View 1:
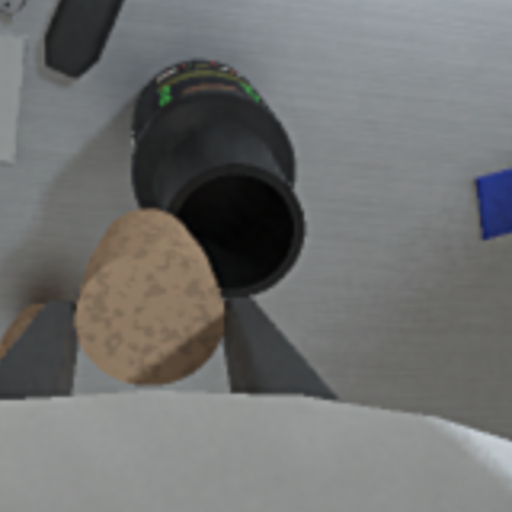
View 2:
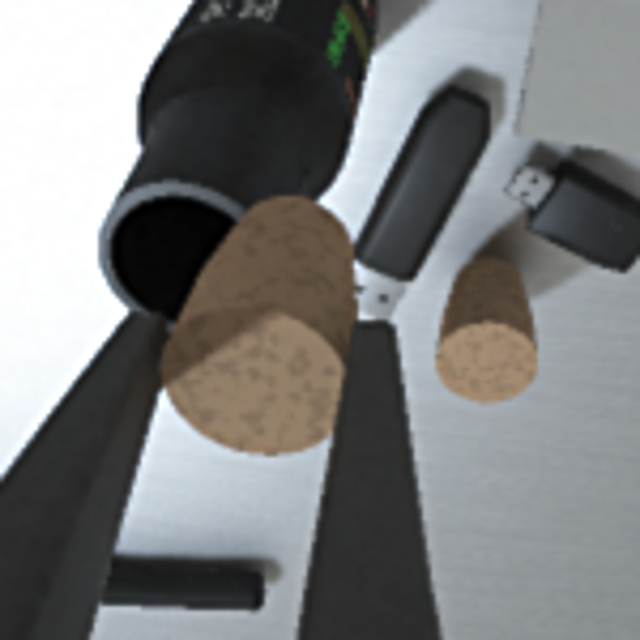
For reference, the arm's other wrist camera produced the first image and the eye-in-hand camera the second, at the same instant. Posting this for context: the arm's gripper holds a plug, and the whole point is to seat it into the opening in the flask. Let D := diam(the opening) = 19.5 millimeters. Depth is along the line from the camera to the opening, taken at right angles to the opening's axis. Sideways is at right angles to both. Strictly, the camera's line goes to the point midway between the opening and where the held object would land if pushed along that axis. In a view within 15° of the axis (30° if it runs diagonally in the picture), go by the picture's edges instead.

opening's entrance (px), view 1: (234, 233)
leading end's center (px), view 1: (146, 252)
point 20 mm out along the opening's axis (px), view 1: (249, 281)
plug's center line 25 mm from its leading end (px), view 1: (150, 319)
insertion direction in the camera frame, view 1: [0.00, -0.16, 0.99]
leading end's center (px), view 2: (293, 248)
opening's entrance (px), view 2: (184, 263)
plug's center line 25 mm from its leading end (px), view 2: (255, 381)
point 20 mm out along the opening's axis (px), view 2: (143, 365)
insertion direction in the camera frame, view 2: [0.05, -0.49, 0.87]
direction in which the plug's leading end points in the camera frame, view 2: [0.06, -0.48, 0.87]
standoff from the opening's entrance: 0.2 mm
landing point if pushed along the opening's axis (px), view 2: (294, 247)
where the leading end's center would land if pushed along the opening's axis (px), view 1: (146, 251)

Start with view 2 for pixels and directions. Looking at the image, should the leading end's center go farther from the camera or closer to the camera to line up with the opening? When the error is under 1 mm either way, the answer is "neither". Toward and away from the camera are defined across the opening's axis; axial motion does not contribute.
farther

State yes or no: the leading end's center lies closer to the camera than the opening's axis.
yes
